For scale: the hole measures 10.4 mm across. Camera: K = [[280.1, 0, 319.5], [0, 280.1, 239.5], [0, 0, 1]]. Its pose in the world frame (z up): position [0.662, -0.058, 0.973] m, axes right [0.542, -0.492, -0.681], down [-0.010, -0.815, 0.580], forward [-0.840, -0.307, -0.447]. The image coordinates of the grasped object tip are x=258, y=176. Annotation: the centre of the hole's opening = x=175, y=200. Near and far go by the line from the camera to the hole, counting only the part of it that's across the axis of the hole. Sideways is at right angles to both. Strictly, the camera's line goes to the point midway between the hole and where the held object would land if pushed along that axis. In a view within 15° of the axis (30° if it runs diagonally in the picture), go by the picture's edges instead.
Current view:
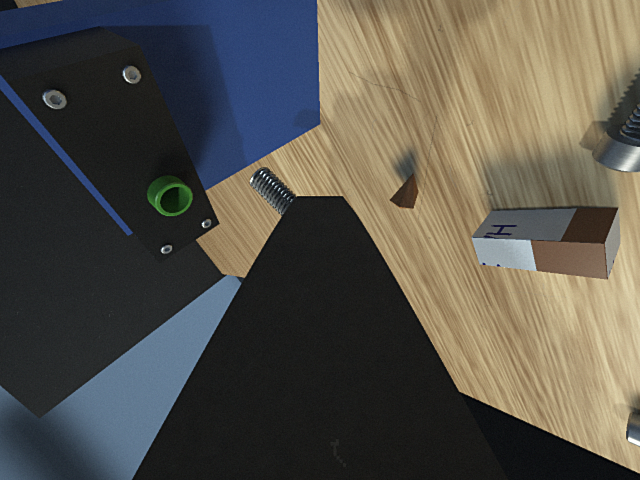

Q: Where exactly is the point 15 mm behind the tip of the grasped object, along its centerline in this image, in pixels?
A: x=285, y=202

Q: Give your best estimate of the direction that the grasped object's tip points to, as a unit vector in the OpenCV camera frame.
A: [-0.70, -0.69, 0.16]

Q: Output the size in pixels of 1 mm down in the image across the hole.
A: 2.8

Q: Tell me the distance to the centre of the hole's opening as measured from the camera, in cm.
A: 11.3 cm

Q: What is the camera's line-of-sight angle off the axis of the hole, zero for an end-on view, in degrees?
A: 37.9°

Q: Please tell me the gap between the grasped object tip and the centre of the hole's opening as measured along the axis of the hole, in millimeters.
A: 10.6 mm

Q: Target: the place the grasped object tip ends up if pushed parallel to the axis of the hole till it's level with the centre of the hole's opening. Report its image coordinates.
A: x=242, y=165

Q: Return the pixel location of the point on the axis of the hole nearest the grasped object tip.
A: x=190, y=214

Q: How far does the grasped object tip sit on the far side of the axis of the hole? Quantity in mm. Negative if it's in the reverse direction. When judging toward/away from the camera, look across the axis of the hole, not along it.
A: 13.8

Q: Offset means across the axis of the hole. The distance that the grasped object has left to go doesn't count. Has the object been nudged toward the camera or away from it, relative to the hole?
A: Away from it

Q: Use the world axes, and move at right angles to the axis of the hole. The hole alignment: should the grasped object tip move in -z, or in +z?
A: +z

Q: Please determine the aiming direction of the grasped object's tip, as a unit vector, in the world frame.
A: [-0.51, 0.86, 0.01]

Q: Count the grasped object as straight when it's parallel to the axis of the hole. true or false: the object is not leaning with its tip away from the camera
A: true

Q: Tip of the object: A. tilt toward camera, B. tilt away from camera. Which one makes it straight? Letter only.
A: B

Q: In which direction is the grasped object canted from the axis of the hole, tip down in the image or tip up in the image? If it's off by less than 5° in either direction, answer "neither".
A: up

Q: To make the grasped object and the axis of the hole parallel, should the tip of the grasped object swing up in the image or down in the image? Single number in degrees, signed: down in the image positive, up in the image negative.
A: 7.9

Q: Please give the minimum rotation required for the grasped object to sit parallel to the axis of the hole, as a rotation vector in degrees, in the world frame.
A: [0, 0, 19]
